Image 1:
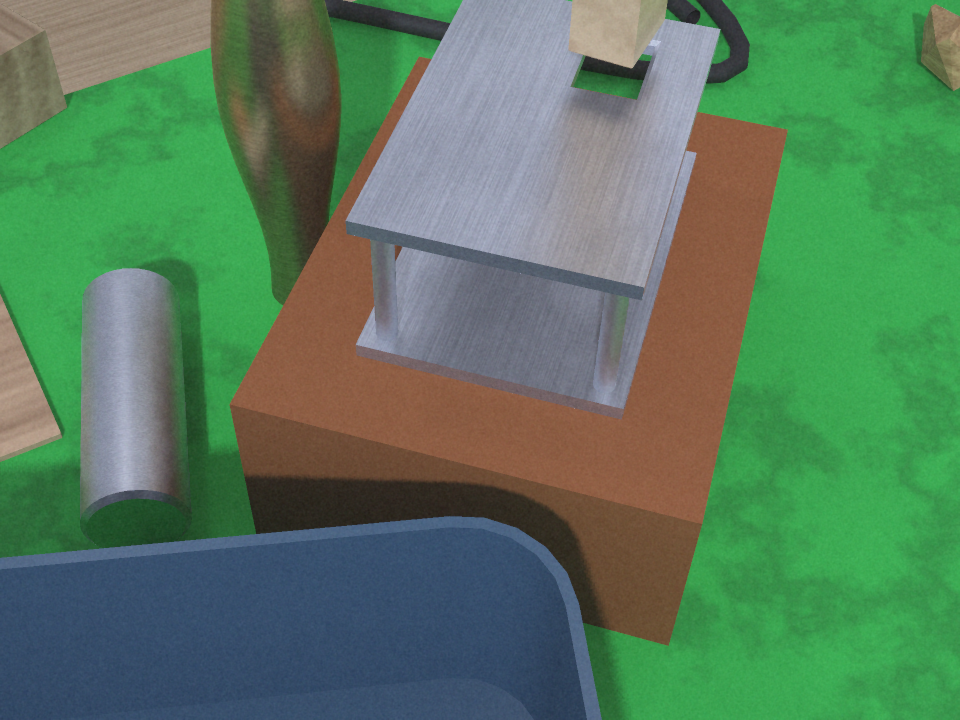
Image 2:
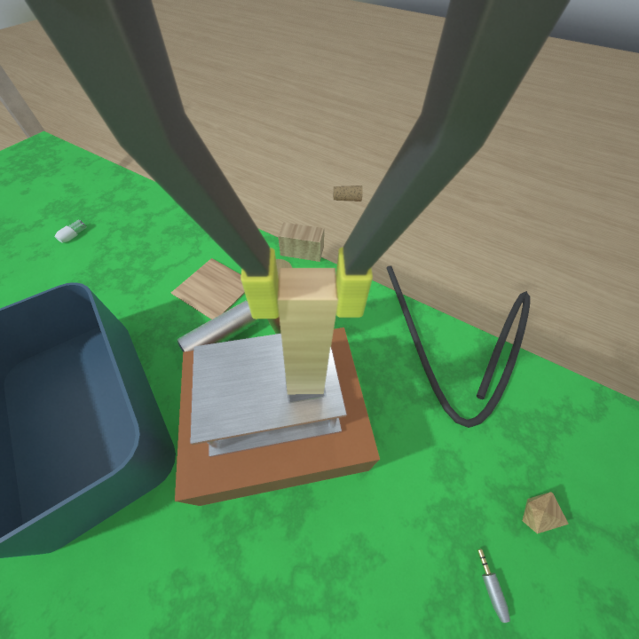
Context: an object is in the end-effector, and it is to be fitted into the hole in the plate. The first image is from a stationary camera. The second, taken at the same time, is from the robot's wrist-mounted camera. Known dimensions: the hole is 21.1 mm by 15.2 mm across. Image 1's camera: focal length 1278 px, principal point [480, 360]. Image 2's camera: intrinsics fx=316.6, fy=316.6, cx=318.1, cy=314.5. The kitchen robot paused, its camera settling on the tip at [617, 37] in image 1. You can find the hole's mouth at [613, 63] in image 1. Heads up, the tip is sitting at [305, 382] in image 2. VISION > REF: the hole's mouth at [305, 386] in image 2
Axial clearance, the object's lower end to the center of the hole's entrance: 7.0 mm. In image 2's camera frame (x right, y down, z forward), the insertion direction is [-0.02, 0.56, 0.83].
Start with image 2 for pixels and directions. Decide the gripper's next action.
Twist the object 9° counterclockwise, as seen from its tail end. Then slide it straight in.
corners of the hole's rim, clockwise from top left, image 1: [591, 30], [655, 42], [637, 97], [570, 84]
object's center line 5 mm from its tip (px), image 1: [619, 17]
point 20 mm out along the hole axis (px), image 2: [304, 373]
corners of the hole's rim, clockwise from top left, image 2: [286, 377], [320, 372], [324, 395], [290, 401]
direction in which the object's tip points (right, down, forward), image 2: [-0.04, 0.57, 0.82]
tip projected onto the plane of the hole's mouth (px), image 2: [305, 386]
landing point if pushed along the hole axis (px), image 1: [613, 62]
